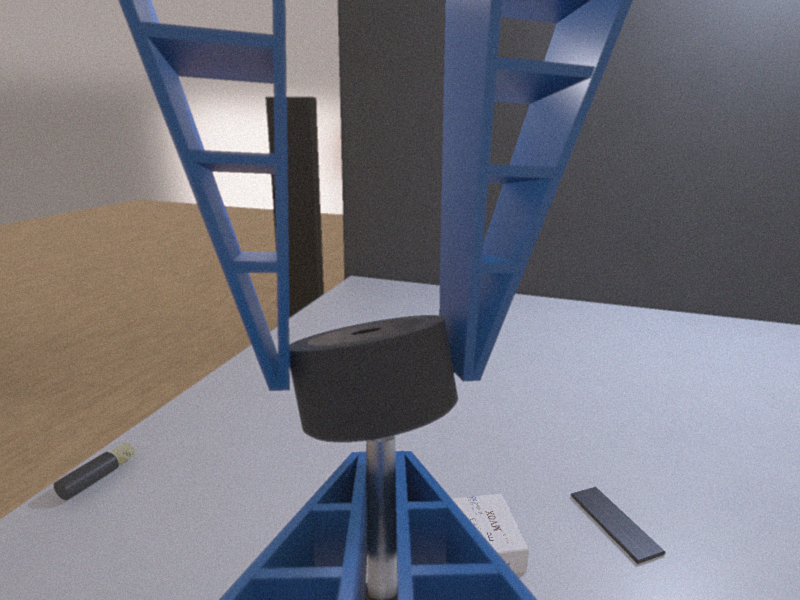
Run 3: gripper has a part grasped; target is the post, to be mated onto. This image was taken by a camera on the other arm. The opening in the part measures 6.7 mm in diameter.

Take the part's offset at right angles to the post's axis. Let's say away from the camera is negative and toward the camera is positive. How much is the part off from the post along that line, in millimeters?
+2.1 mm
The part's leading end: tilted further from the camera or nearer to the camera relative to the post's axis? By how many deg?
4.2° further
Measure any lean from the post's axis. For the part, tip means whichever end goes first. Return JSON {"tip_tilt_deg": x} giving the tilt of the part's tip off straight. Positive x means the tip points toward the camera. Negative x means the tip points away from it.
{"tip_tilt_deg": -4.2}
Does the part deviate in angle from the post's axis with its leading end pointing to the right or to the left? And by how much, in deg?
9.7° right
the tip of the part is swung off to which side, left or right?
right
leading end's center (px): (381,412)
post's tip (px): (380,435)
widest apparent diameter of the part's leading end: 159 px
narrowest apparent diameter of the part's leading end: 46 px
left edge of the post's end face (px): (367,436)
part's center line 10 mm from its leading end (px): (372,367)
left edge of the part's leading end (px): (303,427)
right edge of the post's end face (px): (393,435)
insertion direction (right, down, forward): [0.01, 1.00, 0.00]
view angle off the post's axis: 75.2°
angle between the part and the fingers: 12.9°
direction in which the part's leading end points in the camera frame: [0.18, 0.98, 0.08]
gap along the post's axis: 5.5 mm
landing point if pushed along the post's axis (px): (381,438)
